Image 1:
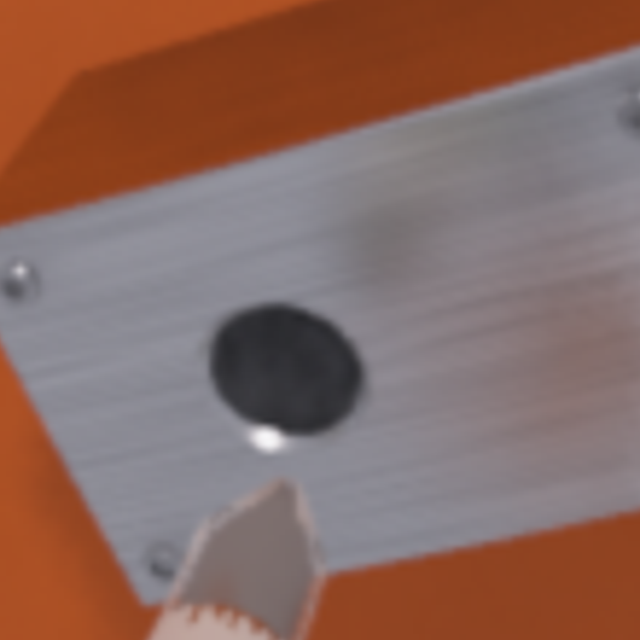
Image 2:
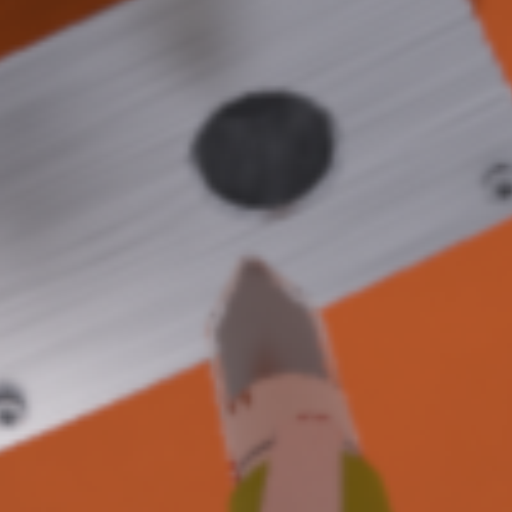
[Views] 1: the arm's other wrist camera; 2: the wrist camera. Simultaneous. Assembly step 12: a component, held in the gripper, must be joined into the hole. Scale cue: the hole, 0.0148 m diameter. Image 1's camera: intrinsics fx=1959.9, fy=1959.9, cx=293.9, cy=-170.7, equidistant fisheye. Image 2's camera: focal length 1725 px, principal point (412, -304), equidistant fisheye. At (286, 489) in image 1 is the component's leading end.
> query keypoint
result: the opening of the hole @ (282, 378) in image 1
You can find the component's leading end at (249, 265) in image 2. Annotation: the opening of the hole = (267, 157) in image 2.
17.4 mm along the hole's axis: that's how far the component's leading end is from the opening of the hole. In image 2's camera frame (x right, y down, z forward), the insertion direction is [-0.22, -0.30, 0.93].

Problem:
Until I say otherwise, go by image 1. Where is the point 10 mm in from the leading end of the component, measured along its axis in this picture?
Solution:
(259, 560)
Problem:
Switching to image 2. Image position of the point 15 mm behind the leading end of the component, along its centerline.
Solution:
(273, 366)
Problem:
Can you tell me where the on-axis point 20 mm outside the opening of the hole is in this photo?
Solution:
(298, 270)
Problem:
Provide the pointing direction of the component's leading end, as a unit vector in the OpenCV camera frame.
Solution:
[-0.22, -0.32, 0.92]
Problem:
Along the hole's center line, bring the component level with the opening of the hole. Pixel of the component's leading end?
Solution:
(226, 168)
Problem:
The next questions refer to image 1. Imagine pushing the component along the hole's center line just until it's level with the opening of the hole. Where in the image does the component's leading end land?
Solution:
(329, 377)
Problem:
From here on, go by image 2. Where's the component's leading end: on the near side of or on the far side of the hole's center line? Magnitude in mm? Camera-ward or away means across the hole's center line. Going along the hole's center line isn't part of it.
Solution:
0.1 mm to the far side
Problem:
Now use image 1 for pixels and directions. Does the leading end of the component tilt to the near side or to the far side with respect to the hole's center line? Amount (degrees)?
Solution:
1 degree to the far side
